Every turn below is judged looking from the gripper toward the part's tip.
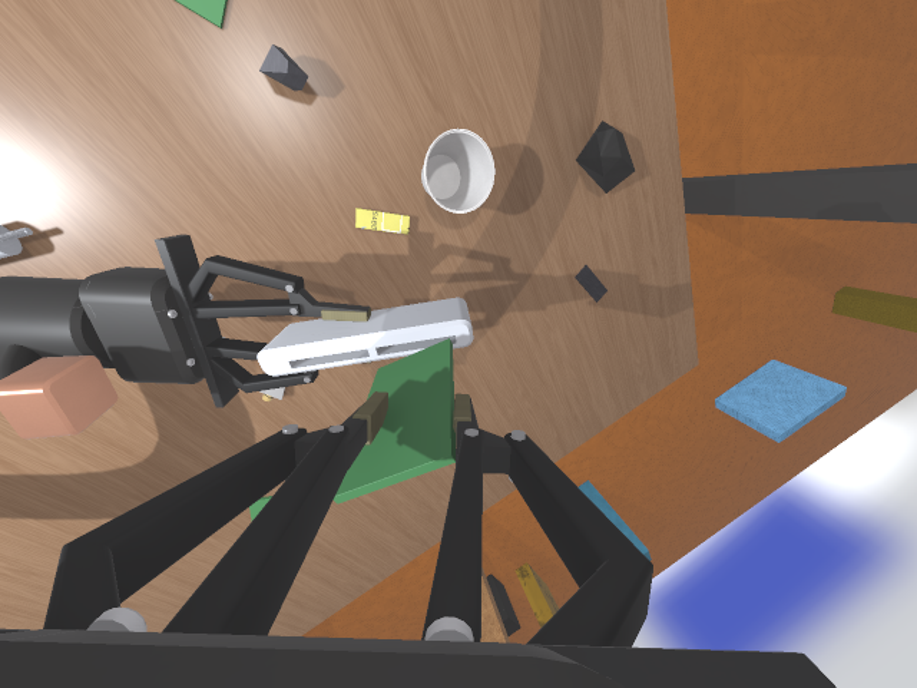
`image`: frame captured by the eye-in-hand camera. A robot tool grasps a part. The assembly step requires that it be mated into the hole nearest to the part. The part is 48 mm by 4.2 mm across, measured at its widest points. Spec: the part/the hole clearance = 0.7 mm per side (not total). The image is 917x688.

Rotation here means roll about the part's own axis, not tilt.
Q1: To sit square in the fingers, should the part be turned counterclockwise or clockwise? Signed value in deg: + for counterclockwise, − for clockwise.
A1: -26
